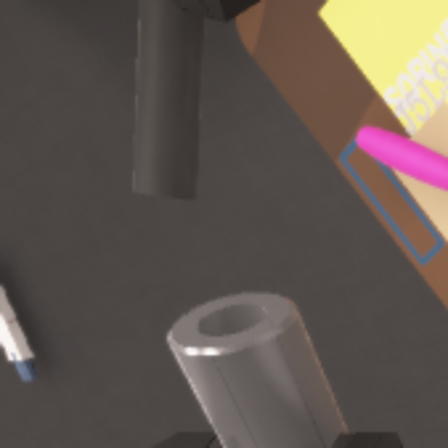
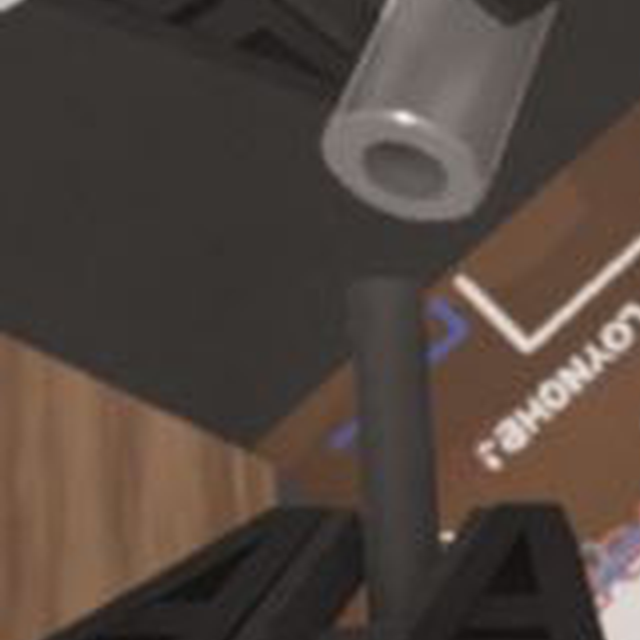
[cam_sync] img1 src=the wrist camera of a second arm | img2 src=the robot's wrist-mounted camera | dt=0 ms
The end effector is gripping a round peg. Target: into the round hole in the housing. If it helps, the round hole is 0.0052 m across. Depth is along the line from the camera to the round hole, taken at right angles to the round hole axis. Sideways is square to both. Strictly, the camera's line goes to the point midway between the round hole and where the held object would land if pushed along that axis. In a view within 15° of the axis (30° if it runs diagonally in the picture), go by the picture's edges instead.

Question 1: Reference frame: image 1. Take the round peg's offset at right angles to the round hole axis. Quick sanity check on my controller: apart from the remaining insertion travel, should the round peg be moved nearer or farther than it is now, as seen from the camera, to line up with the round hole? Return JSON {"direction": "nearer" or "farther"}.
{"direction": "nearer"}
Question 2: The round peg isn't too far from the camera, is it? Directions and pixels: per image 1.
Yes, it is.
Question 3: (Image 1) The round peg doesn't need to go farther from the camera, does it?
No, it doesn't.
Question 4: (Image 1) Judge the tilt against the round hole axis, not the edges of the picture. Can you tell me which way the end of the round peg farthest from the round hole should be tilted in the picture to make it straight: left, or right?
Left
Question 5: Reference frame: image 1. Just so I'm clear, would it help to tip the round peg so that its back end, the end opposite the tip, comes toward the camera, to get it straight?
Yes
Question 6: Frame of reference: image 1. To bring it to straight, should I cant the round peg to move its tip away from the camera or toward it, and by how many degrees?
Tip away from the camera, 17°
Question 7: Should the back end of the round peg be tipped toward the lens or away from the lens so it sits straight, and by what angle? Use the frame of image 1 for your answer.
Toward the lens, 17°
